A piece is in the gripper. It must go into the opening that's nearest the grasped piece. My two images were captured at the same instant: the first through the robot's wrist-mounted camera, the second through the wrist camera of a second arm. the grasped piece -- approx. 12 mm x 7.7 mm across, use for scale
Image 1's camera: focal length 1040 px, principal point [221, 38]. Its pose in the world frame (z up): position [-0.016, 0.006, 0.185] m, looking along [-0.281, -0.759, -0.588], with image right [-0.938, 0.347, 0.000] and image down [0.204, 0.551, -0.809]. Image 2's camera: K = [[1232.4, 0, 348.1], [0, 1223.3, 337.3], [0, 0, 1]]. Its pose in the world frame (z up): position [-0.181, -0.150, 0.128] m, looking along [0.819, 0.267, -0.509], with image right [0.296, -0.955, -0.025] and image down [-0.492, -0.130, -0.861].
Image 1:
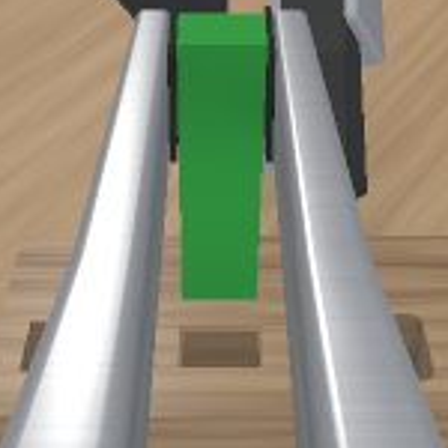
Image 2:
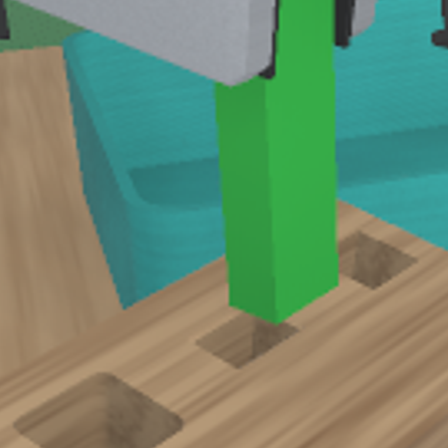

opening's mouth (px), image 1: [220, 345]
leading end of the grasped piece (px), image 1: [219, 282]
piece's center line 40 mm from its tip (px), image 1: [221, 86]
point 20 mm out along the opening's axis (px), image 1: [220, 246]
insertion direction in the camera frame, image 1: [0.00, 0.89, 0.45]
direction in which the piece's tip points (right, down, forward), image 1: [-0.01, 0.82, 0.57]
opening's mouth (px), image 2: [247, 332]
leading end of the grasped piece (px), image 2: [284, 295]
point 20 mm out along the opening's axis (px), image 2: [256, 201]
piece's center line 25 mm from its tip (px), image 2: [276, 107]
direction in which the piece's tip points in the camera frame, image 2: [0.01, 0.85, 0.53]
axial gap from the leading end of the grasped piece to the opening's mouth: 8.5 mm
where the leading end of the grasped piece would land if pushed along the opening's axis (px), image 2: [279, 349]
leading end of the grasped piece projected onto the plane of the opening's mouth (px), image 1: [219, 322]
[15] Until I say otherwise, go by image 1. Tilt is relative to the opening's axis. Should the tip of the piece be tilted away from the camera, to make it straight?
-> No
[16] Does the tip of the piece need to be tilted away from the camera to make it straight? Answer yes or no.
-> no
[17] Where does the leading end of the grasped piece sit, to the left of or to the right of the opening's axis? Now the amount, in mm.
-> left, 0.2 mm
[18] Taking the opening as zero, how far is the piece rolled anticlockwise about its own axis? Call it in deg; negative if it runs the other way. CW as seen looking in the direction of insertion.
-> 0
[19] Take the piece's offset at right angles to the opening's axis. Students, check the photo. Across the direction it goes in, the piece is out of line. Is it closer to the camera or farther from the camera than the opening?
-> Farther
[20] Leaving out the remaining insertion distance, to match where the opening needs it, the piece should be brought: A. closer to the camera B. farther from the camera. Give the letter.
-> A
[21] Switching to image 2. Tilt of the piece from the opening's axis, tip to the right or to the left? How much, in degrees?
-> right, 7°
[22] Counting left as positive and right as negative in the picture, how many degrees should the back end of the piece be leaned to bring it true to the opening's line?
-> -7°
